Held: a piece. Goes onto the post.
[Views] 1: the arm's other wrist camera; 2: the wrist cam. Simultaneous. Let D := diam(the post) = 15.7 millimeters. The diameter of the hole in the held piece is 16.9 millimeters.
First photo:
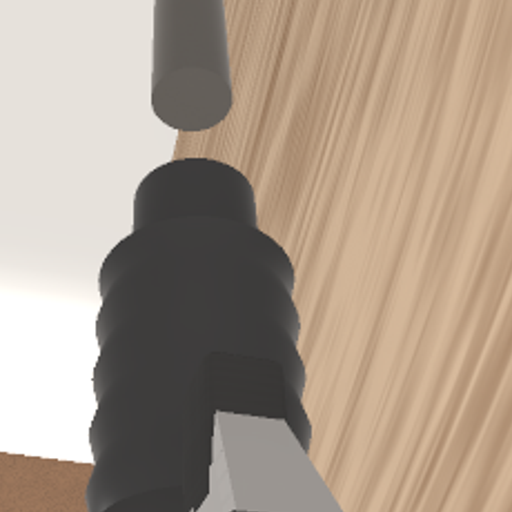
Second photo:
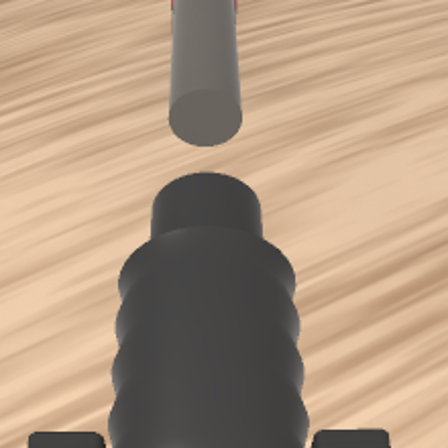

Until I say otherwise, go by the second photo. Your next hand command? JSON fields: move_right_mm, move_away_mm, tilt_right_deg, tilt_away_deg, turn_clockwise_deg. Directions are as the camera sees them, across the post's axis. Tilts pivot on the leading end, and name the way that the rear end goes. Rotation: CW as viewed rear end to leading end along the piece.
{"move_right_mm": 0.0, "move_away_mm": 0.0, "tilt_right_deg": 0, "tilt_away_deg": 0, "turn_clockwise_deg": 0}
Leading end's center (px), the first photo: [194, 202]
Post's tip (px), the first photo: [191, 100]
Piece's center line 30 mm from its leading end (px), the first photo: [198, 344]
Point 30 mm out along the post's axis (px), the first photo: [194, 207]
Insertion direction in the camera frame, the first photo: [0.00, -0.83, 0.56]
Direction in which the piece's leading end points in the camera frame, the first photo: [0.00, -0.83, 0.56]
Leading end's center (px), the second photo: [206, 211]
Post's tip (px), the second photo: [205, 118]
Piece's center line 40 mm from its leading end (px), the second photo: [208, 394]
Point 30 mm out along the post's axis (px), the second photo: [206, 217]
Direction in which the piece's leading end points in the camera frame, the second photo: [0.00, -0.83, 0.56]
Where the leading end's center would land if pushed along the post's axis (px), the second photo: [205, 118]
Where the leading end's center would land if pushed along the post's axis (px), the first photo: [191, 100]
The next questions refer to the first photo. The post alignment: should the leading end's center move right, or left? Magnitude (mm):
0.0 mm
